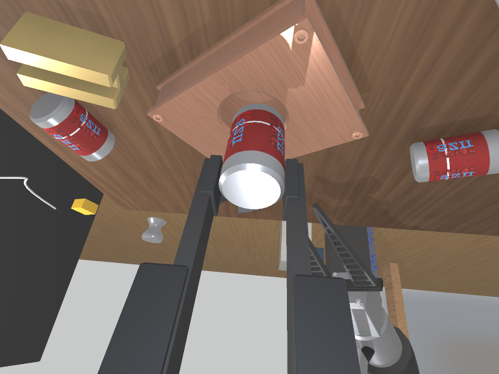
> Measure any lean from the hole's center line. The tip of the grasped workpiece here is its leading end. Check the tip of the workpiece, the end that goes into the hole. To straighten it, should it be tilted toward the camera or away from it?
Toward the camera
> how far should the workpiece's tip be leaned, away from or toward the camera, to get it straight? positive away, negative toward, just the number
-15°
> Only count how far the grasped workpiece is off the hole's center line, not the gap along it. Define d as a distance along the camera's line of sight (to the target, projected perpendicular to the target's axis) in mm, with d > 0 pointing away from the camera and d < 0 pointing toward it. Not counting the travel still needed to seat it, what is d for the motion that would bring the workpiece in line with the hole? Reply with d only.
3.1
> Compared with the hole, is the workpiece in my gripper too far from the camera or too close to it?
It's too close to the camera.
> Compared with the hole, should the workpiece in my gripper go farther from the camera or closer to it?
It should go farther from the camera.
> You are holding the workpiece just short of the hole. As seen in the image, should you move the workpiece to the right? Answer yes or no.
No
